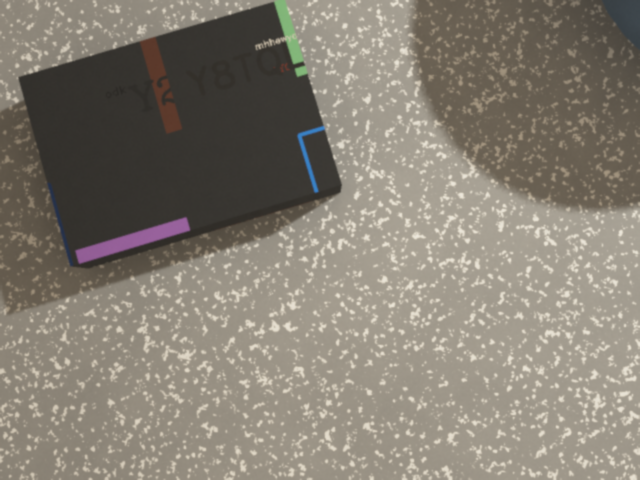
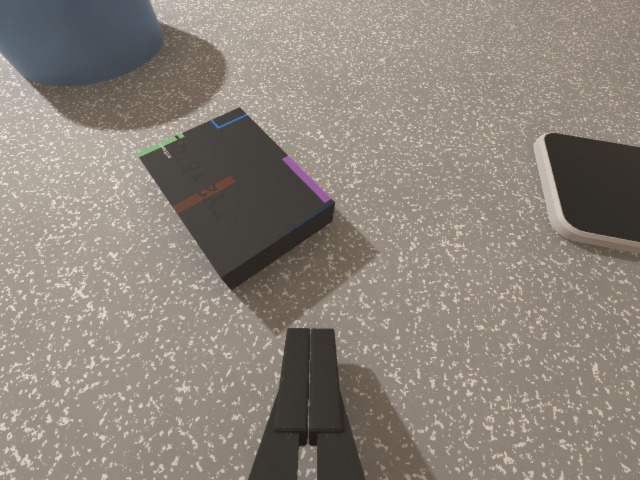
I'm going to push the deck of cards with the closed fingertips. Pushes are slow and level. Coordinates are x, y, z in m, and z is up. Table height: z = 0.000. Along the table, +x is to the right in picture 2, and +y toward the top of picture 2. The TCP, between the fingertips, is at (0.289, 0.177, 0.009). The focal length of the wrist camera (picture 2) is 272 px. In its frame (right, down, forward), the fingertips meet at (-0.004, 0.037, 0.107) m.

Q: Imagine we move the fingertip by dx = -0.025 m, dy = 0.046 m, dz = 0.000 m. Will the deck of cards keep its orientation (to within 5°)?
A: Yes.
